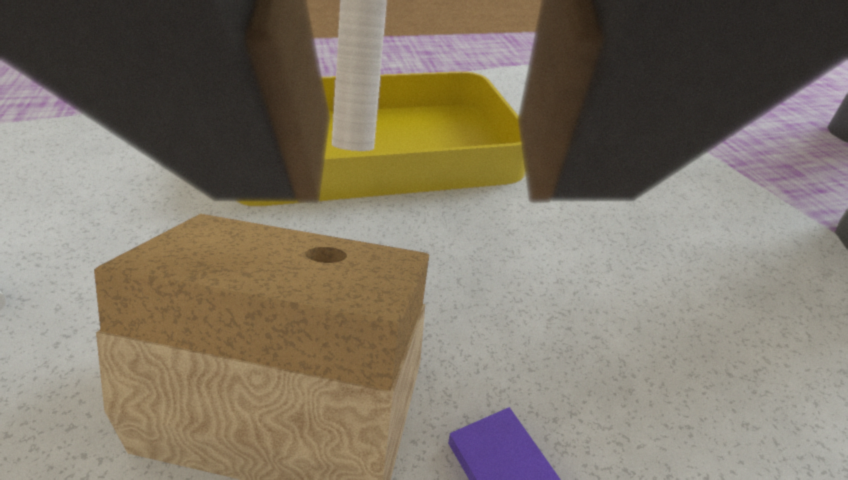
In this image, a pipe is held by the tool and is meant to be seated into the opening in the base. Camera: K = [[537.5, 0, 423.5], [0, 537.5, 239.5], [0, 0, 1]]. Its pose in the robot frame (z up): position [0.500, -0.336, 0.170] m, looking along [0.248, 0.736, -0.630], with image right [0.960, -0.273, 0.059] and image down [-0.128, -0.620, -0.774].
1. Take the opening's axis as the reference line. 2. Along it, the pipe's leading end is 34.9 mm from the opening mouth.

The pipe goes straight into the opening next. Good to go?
No. Shift the pipe 6 mm to the left and 2 mm toward the viewer. Then guide it straight in.
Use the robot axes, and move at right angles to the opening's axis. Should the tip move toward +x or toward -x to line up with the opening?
-x
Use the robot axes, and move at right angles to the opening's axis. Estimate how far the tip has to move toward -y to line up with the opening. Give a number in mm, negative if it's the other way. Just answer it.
0
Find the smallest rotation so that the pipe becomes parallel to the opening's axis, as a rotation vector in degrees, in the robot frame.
[0, 0, 0]
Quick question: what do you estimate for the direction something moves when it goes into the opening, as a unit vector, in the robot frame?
[-0.15, -0.29, -0.95]
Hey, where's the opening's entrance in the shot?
(326, 254)
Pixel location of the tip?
(353, 146)
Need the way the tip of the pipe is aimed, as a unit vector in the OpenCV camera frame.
[-0.12, 0.93, 0.35]
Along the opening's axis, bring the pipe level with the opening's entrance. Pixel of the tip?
(345, 253)
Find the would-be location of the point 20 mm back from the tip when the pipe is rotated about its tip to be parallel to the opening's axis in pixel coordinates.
(358, 76)
